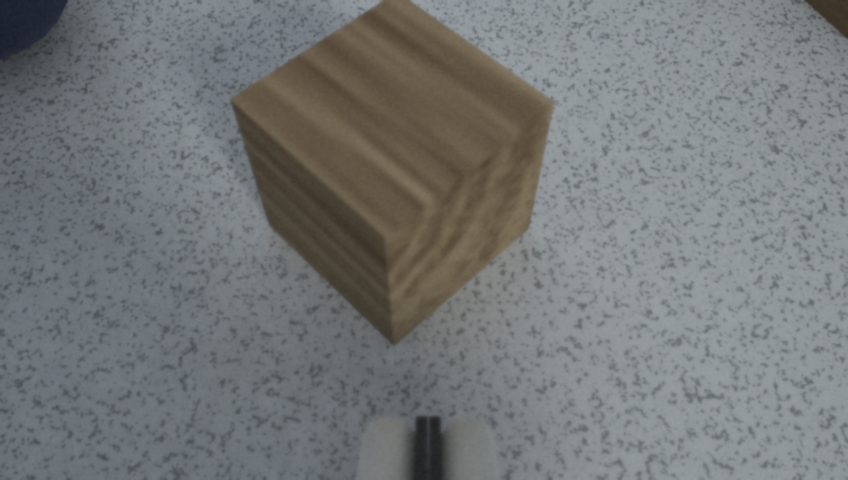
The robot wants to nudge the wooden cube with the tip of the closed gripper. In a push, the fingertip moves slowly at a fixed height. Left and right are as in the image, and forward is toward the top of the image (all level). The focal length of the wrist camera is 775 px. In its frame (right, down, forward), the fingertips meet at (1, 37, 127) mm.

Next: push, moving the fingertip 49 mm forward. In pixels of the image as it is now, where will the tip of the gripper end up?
(425, 215)

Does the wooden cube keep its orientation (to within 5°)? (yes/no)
yes

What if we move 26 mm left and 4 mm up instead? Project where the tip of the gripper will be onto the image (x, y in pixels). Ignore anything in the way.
(265, 456)
